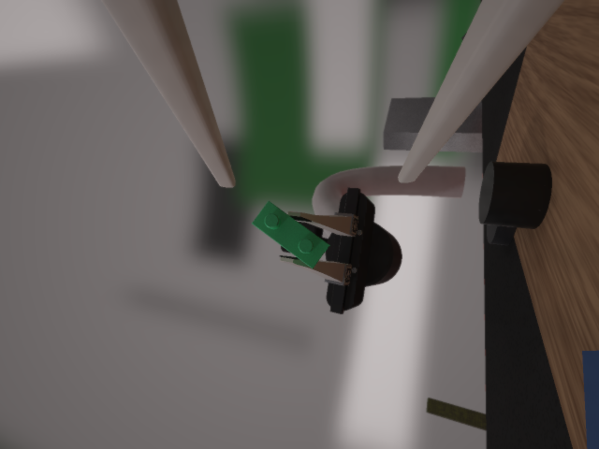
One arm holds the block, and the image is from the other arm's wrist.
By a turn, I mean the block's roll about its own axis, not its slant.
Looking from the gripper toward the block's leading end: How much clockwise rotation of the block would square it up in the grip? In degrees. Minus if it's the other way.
+28
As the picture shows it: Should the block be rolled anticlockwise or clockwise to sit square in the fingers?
anticlockwise
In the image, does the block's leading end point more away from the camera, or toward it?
toward
